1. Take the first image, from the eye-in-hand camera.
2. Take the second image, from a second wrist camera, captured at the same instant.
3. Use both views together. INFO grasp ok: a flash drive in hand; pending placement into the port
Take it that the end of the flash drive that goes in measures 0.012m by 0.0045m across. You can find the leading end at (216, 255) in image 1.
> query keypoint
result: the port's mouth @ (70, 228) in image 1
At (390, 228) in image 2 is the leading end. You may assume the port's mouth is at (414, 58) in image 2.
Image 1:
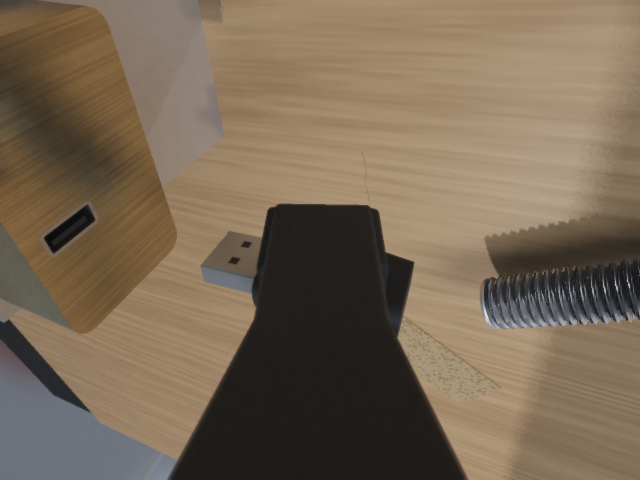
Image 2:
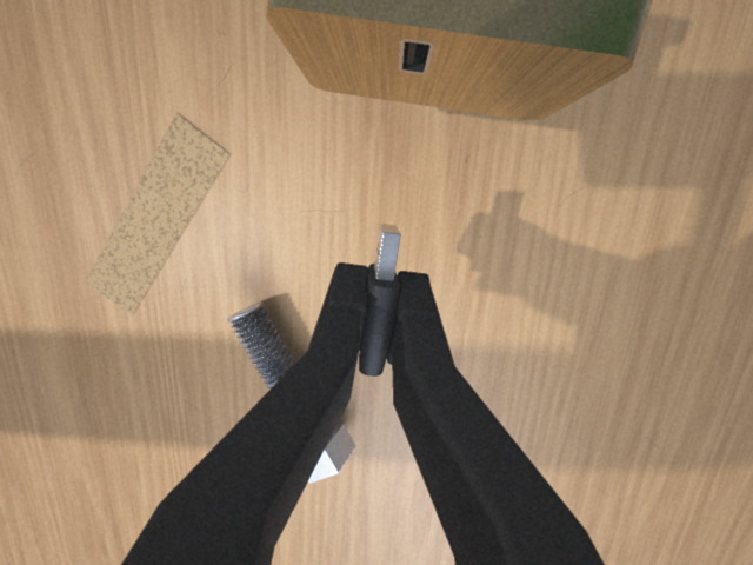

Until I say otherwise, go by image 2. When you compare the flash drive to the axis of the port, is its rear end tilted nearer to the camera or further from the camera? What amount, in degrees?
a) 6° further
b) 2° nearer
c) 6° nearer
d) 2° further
a

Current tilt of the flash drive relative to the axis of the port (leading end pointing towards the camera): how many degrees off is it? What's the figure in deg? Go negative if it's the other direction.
6
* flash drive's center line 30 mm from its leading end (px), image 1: (359, 287)
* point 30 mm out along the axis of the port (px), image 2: (392, 206)
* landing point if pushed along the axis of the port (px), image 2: (414, 69)
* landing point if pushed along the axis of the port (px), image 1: (87, 214)
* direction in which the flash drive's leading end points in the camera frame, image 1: [-0.95, -0.19, 0.25]

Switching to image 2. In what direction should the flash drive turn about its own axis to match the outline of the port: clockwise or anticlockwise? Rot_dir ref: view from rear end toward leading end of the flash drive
anticlockwise

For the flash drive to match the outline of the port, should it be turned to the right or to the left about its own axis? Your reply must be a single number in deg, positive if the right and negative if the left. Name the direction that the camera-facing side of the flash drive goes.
-5

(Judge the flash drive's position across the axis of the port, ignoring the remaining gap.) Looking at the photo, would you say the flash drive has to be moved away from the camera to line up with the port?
No

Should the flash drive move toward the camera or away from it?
toward
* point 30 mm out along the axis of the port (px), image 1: (180, 265)
